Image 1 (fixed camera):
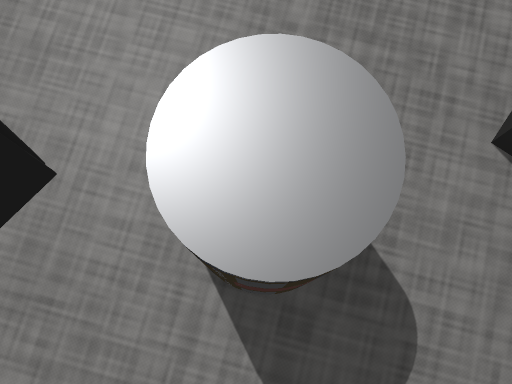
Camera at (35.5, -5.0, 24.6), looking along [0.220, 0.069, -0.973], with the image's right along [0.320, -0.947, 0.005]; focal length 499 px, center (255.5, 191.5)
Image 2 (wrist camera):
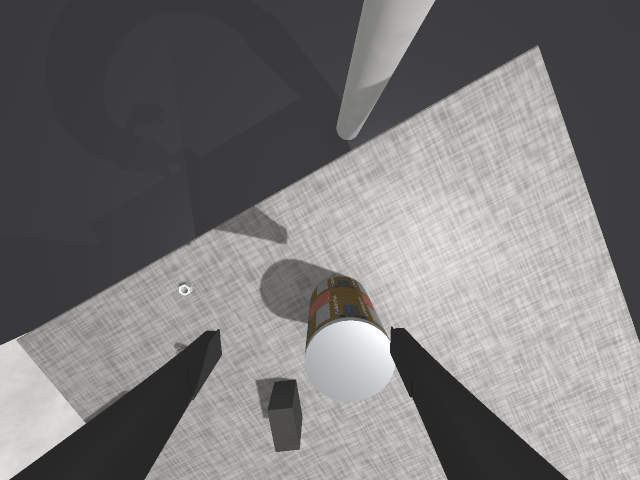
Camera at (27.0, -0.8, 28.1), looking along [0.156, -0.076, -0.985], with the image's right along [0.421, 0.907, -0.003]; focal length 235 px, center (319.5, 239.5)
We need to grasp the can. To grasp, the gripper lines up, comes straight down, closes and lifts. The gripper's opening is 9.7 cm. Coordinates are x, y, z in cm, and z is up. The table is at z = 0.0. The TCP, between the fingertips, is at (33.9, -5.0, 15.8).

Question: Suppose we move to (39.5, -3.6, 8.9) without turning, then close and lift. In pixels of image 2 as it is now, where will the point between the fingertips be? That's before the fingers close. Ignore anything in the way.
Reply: (351, 340)

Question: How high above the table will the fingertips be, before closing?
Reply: 8.9 cm

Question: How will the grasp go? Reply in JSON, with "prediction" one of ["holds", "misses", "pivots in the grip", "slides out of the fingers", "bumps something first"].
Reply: {"prediction": "holds"}

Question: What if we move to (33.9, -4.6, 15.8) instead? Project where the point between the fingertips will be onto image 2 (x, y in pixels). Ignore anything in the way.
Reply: (310, 338)

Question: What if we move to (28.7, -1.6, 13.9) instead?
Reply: (320, 230)

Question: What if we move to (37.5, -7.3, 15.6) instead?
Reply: (296, 402)

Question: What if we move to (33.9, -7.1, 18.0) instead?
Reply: (264, 383)
